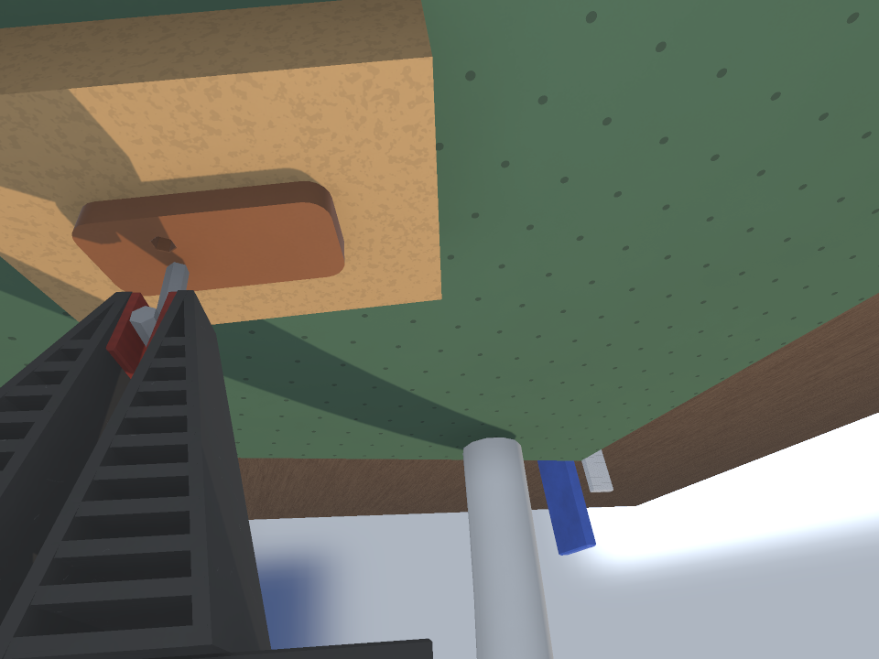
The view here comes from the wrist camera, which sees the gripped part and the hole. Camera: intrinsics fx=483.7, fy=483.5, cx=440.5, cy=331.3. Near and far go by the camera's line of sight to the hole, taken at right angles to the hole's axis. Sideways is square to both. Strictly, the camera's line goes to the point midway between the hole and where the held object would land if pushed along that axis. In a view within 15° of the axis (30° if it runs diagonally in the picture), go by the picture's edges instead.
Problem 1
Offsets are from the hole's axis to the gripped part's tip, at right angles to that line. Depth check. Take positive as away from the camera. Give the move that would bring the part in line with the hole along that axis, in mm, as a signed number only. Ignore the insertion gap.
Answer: -7
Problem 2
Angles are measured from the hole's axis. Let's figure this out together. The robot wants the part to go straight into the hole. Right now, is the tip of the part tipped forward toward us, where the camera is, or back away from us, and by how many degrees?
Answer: Back away from us, 13 degrees.
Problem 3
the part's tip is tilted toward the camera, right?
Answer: no
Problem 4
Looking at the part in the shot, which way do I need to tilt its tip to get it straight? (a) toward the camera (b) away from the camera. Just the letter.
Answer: a
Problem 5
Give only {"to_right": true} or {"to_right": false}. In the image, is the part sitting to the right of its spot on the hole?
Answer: {"to_right": true}
